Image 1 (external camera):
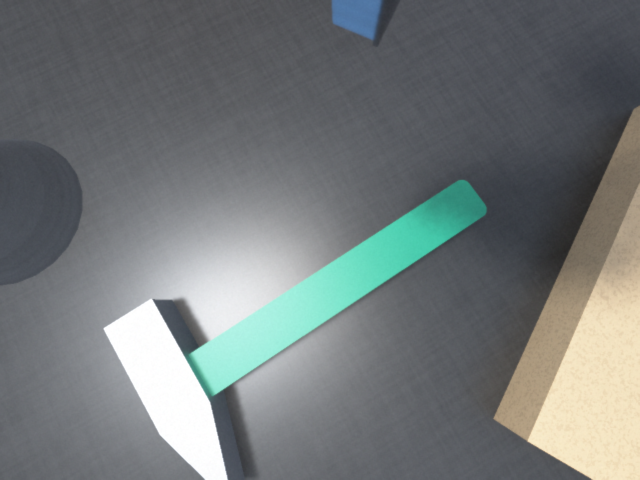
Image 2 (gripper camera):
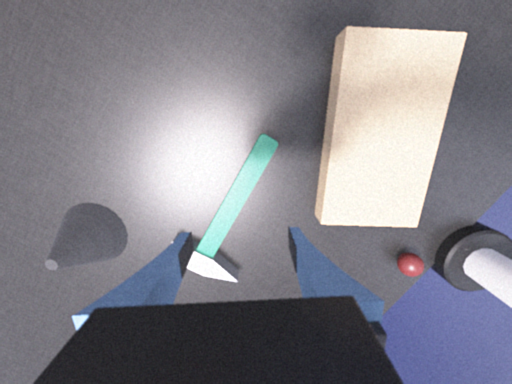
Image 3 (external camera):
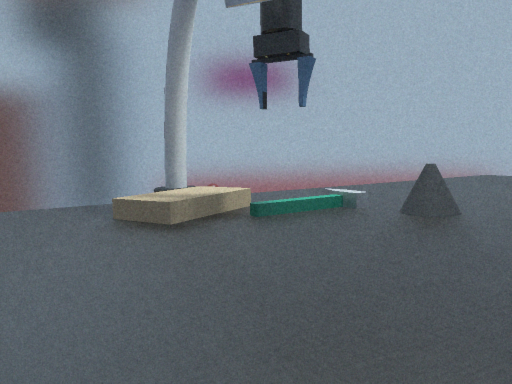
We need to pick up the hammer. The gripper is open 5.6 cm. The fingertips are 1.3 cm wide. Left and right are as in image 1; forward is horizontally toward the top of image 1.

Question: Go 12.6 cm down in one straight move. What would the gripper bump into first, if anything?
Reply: Nothing
